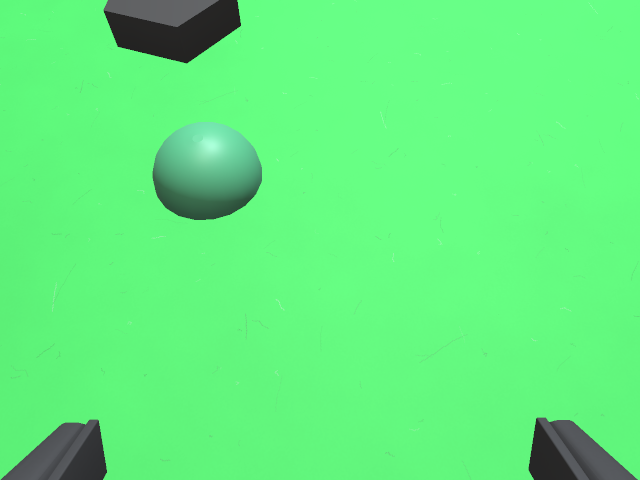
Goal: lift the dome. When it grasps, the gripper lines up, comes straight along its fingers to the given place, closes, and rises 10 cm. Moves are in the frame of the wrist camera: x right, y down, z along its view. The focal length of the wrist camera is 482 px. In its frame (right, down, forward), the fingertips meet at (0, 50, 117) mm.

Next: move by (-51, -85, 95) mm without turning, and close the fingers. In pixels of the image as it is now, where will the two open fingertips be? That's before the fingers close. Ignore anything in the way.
(85, 159) and (322, 158)

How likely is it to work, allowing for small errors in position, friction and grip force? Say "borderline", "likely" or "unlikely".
likely

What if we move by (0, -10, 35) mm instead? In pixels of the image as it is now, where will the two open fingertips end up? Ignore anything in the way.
(153, 366) and (482, 364)

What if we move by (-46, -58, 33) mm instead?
(4, 213) and (338, 212)

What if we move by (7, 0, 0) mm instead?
(133, 445) and (560, 443)

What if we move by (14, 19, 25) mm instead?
(188, 472) and (539, 470)

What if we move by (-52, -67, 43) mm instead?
(4, 188) and (318, 187)
